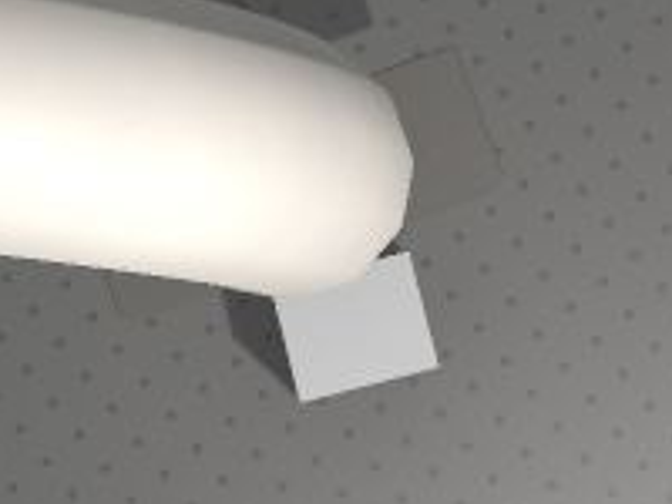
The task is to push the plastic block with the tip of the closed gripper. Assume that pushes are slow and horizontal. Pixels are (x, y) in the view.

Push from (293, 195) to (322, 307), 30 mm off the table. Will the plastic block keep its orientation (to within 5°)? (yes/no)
no
